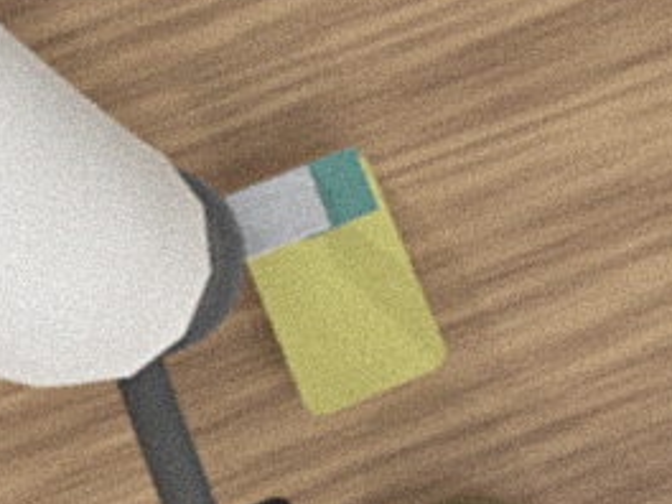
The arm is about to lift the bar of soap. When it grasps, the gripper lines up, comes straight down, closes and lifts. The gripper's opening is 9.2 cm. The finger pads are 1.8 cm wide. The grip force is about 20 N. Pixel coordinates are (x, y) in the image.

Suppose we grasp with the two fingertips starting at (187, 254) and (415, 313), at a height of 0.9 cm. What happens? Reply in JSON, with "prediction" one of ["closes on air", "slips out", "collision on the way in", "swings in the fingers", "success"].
{"prediction": "collision on the way in"}
